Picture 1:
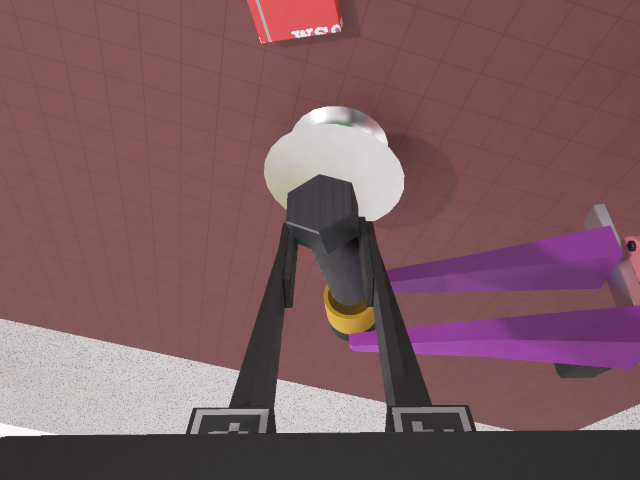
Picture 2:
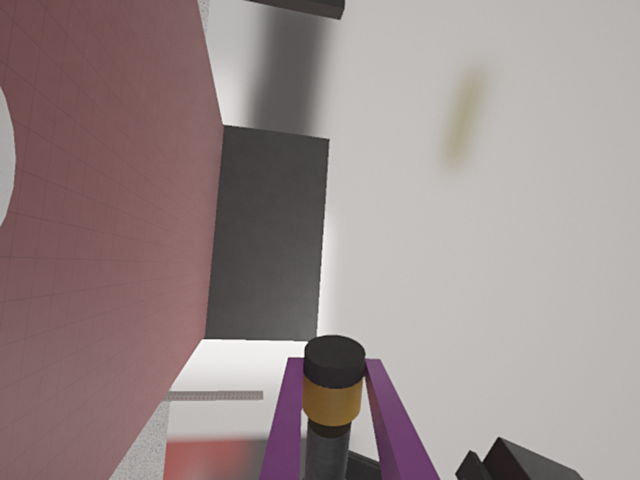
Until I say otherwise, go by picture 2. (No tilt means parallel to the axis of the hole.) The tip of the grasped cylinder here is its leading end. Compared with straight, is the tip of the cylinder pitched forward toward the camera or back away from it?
The tip is pitched forward toward the camera.
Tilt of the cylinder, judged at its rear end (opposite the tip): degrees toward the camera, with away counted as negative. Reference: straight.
-8°
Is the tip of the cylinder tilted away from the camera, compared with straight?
No
